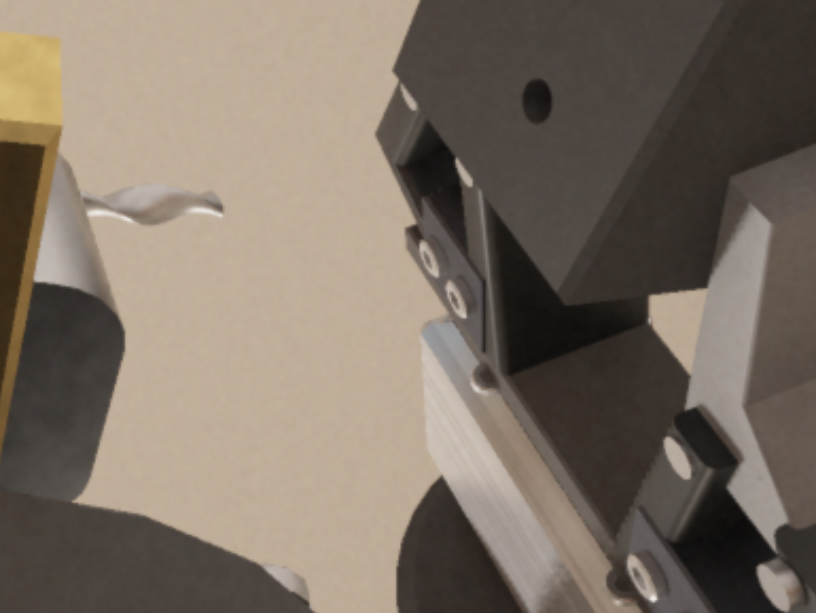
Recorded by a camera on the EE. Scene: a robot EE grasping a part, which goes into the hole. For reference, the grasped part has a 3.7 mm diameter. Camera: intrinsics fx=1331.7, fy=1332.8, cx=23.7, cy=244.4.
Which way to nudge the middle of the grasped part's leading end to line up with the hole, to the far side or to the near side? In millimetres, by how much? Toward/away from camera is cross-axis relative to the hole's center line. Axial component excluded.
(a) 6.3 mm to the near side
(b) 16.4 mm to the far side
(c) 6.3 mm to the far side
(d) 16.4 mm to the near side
a

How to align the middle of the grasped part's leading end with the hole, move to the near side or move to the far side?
Near side

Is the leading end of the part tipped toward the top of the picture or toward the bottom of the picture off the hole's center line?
Down

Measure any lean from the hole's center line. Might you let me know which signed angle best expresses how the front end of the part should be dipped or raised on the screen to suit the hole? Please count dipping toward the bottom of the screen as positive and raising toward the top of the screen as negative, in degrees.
-3°

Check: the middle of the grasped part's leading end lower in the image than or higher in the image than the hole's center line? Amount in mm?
Lower, 6.7 mm

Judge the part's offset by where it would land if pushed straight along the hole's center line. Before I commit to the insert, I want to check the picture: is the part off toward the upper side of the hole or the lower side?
It's off toward the lower side in the picture.

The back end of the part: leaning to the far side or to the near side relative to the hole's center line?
Near side

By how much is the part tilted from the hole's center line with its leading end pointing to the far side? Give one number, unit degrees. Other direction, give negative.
3

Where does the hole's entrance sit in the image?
(536, 101)

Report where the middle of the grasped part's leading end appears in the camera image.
(215, 203)

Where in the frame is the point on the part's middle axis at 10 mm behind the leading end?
(109, 206)

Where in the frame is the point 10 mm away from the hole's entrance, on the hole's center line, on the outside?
(438, 108)

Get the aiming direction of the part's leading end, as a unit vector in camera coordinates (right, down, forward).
[0.94, -0.03, 0.33]

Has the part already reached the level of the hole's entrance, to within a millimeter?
No

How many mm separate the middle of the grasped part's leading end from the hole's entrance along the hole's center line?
28.6 mm

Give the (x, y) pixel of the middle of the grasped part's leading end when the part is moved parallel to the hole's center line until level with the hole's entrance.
(497, 178)

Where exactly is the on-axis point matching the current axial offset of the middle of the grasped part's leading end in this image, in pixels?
(240, 122)

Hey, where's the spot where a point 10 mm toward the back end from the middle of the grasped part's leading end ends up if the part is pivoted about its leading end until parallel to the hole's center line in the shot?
(107, 213)
